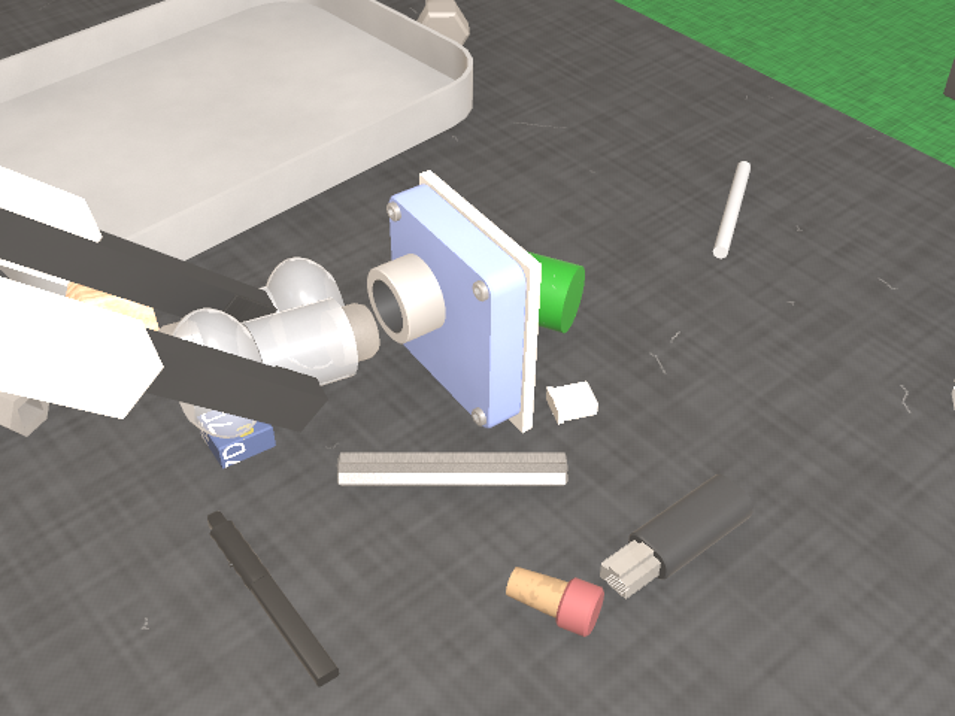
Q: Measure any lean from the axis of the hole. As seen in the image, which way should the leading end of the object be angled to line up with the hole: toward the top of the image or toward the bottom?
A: top
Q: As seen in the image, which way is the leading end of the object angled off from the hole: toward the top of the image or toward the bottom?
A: bottom
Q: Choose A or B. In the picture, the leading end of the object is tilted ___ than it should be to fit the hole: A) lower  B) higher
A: A
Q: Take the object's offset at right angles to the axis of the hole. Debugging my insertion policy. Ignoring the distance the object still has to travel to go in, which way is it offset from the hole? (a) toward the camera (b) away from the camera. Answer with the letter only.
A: a
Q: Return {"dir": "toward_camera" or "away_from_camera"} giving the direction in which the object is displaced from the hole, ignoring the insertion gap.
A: {"dir": "toward_camera"}
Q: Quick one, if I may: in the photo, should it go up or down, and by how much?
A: Up, 4 mm
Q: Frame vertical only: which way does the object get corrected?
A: Toward the top
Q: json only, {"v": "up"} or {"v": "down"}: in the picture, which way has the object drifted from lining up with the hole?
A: {"v": "down"}
